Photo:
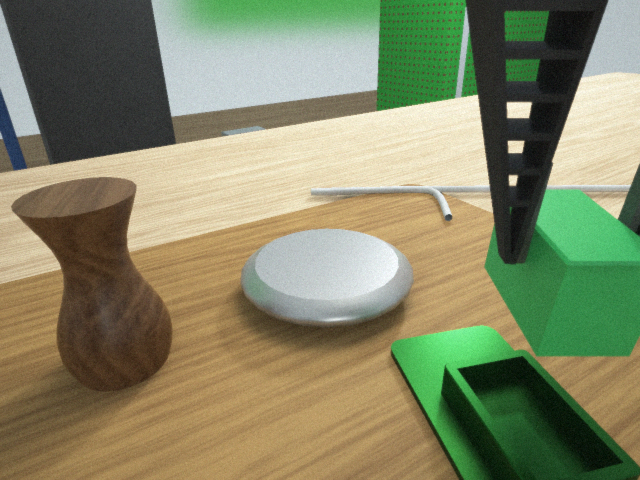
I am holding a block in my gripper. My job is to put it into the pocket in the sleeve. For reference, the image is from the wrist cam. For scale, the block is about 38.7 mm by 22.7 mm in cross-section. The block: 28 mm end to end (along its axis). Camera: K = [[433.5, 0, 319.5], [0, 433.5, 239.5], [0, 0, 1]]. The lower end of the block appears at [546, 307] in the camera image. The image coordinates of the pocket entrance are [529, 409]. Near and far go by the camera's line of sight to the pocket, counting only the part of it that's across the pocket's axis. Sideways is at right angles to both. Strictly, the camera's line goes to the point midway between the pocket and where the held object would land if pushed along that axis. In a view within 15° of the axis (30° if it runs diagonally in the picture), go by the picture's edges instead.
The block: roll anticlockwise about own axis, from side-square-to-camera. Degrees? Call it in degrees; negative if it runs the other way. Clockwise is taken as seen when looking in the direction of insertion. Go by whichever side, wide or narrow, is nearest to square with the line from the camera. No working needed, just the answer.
34
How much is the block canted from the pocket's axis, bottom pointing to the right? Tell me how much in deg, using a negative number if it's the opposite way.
-3
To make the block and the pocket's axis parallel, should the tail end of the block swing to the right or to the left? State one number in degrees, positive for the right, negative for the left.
-3
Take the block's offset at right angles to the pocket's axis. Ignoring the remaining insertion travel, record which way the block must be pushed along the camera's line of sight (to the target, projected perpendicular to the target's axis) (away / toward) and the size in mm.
Toward, 13.4 mm
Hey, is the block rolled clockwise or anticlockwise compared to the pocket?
Clockwise
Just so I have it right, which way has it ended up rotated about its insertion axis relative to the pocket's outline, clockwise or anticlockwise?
Clockwise
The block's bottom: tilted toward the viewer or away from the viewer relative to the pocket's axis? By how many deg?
2 degrees away
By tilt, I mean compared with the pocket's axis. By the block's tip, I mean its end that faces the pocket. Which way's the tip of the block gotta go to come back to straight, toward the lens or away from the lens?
Toward
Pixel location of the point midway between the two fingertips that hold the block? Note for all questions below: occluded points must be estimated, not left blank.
[564, 259]
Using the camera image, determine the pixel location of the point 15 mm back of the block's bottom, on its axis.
[561, 263]
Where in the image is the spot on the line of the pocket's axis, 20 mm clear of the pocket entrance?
[544, 355]
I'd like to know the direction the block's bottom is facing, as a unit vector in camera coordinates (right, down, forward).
[0.00, 0.86, 0.51]
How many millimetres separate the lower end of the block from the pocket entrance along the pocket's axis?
26.0 mm
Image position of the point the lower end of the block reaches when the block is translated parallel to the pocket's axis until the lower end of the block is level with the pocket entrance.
[528, 376]
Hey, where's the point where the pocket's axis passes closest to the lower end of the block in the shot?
[549, 337]
